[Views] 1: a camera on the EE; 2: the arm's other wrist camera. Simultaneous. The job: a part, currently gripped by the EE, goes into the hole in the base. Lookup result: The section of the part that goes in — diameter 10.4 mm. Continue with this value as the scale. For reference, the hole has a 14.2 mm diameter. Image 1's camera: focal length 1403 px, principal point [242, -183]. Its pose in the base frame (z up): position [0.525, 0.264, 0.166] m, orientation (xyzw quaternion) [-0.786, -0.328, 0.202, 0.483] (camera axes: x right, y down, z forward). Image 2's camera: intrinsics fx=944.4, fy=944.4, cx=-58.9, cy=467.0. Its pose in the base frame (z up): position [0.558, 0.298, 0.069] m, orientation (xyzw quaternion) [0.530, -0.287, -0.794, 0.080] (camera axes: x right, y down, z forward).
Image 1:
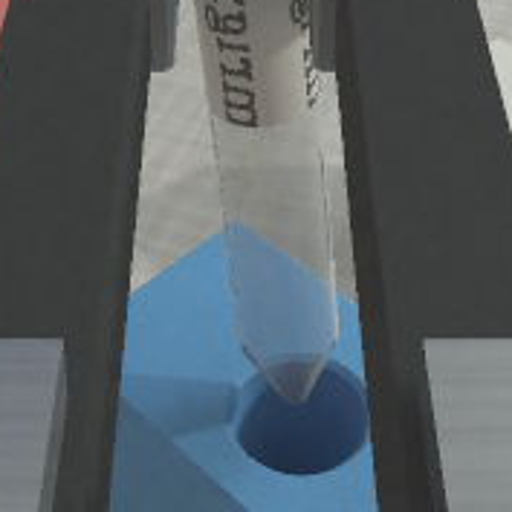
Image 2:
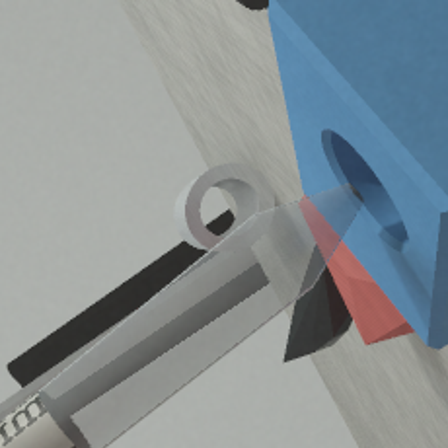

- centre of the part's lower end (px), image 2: [356, 192]
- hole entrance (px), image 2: [364, 191]
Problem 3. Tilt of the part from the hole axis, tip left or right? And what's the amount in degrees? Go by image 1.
right, 5°
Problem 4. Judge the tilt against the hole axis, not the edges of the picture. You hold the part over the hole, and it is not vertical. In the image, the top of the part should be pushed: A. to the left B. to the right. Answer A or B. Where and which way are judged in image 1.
B
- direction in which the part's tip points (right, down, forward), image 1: [0.09, 0.88, 0.46]
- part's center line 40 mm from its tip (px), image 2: [67, 422]
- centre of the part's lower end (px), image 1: [294, 394]
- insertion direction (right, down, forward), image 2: [0.80, -0.54, -0.27]
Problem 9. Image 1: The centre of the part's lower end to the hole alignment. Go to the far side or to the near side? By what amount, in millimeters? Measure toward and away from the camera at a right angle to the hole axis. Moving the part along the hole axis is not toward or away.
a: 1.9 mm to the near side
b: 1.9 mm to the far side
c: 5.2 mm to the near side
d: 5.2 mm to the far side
a
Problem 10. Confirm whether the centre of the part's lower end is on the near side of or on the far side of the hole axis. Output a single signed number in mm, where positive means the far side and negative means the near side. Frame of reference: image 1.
1.9
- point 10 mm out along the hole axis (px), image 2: [279, 248]
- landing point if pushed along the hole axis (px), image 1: [294, 396]
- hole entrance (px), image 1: [298, 411]
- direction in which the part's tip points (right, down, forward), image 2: [0.74, -0.61, -0.30]
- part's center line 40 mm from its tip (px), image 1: [262, 92]
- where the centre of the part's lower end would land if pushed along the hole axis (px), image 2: [358, 190]
